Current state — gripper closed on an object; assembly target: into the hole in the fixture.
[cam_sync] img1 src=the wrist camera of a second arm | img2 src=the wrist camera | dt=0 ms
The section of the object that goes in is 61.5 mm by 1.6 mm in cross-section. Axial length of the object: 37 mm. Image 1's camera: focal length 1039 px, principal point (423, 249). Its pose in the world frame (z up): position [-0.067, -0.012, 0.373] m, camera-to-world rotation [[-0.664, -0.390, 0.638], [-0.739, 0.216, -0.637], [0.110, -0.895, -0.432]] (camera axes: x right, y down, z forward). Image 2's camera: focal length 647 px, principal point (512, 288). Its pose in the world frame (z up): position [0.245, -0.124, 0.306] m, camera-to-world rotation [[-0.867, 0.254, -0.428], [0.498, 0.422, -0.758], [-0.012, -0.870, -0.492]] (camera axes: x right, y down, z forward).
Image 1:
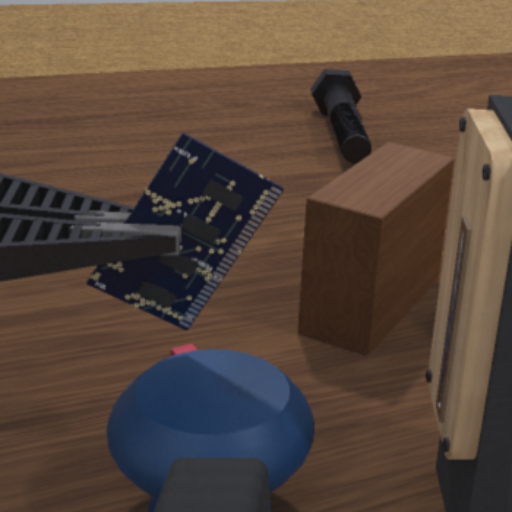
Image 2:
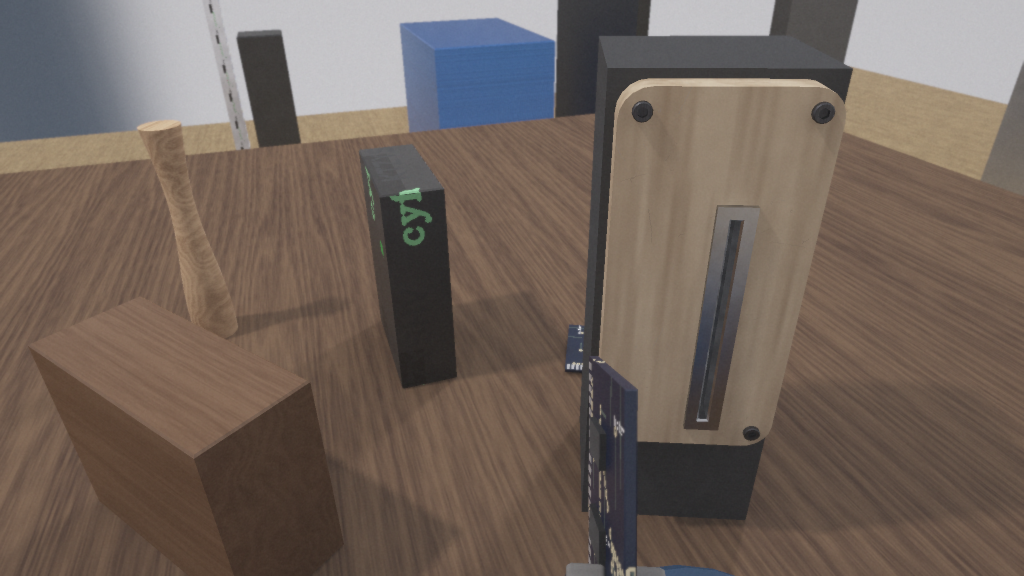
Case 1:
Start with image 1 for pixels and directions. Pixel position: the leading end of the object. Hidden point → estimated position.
(234, 261)
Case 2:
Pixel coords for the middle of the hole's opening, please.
(450, 322)
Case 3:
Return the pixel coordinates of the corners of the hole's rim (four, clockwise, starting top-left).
(462, 233), (463, 236), (439, 406), (438, 402)
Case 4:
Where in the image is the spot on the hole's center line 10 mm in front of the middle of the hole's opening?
(419, 321)
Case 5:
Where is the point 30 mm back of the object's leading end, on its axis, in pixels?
(153, 220)
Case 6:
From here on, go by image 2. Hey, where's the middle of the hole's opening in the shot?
(718, 329)
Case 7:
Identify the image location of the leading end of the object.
(592, 529)
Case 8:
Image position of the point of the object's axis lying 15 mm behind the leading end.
(604, 565)
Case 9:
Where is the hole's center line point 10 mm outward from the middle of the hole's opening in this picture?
(726, 351)
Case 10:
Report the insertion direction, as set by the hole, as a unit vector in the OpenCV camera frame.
[0.08, -0.49, 0.87]
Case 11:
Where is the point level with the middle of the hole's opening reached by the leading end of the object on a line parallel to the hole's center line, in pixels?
(584, 322)
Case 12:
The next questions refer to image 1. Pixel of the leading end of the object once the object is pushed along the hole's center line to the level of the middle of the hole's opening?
(434, 268)
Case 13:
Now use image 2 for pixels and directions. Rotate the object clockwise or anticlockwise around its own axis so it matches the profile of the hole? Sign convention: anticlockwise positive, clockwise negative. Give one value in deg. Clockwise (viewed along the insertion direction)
0
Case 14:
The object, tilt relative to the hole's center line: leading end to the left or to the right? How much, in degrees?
Left, 11°
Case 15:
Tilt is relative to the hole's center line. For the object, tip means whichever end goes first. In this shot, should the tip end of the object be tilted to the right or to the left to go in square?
It should be tilted to the right.
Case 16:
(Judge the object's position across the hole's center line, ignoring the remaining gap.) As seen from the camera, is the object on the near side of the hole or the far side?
near
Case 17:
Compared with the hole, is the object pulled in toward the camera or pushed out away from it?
Pulled in
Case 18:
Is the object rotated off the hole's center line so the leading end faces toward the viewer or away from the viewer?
Away
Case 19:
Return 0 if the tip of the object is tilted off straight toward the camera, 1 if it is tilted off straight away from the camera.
1
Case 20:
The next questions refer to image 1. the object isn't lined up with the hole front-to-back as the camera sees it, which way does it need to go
forward, toward the camera
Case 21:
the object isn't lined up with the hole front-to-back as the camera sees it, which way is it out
back, away from the camera
